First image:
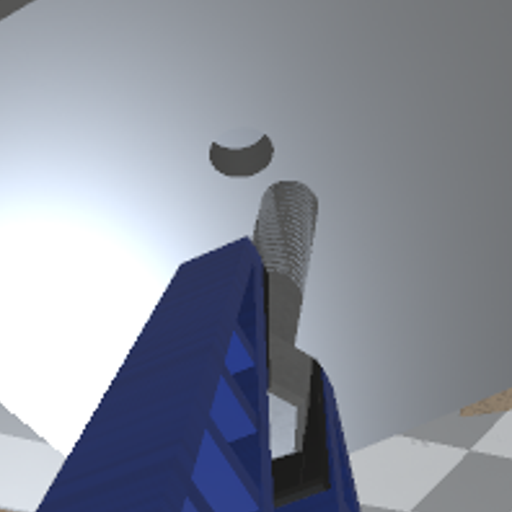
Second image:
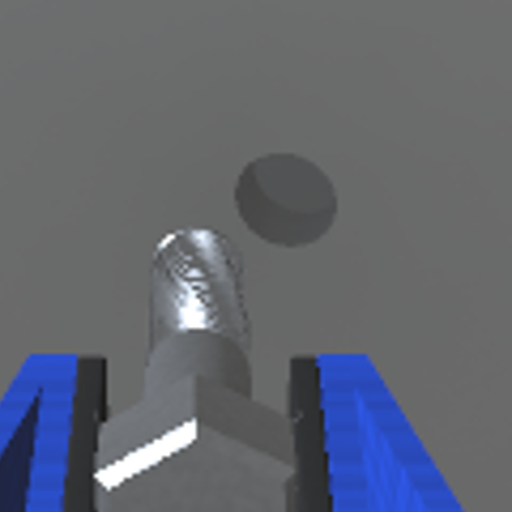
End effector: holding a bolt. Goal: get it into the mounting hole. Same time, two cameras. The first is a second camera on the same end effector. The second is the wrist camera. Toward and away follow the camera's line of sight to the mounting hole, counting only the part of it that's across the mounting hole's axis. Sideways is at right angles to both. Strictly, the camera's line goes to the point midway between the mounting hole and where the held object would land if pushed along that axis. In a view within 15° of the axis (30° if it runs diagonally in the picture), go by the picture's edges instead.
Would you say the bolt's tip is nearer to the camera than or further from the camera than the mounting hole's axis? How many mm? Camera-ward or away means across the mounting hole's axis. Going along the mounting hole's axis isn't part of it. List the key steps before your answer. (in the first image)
The first image: leading end at [290, 204], mounting hole at [241, 152]
The second image: leading end at [197, 269], mounting hole at [285, 200]
Let g be the gap along the axis, d the offset away from the first image's camera, and s the offset to the right in the first image
s ≈ 5.4 mm
In the first image it looks 7.8 mm out along the axis: 0.63 g + 0.77 d - 0.02 s = 7.8
In the second image it looks -4.0 mm across the axis (right is positive): -1.0 d + 0.07 s = -4.0
Solving: g = 7.2 mm, d = 4.4 mm
Answer: Further, 4.4 mm

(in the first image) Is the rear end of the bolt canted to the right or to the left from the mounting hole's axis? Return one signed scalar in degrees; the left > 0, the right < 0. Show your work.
Leading end at [290, 204]
20 mm back along its center line: [271, 290]
If it were straight, that would be at [310, 311]
The difference has a component of 34.1 px to the left
At about 8.22 px/mm, that's 34.1 / 8.22 = 4.1 mm
Its rear end leans asin(4.1 / 20) = 12° that way, so its leading end points to the right
Answer: 12

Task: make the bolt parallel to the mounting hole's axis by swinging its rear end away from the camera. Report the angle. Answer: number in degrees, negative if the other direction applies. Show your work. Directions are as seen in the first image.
Leading end at [290, 204]
20 mm back along its center line: [271, 290]
If it were straight, that would be at [310, 311]
The difference has a component of 22.6 px nearer to the camera
At about 5.6 px/mm, that's 22.6 / 5.6 = 4.0 mm
Its rear end leans asin(4.0 / 20) = 12° that way, so its leading end points further from the camera
Answer: 12

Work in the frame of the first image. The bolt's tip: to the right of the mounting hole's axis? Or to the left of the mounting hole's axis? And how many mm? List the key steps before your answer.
Leading end at [290, 204], mounting hole at [241, 152]
Gap along the axis ≈ 7.1 mm
Pushed straight in, it lands at [283, 170]
Its miss has a component of 39.0 px to the right
Scale that way ≈ 7.21 px/mm
Offset = 39.0 / 7.21 = 5.4 mm
Answer: Right, 5.4 mm
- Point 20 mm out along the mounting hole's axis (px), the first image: [256, 253]
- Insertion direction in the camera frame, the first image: [-0.10, -0.71, 0.70]
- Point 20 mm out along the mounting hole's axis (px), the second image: [228, 316]
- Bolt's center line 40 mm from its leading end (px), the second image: [197, 498]
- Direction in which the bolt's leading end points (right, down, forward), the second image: [0.00, -0.40, 0.92]
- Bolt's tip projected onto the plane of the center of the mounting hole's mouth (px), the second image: [218, 231]
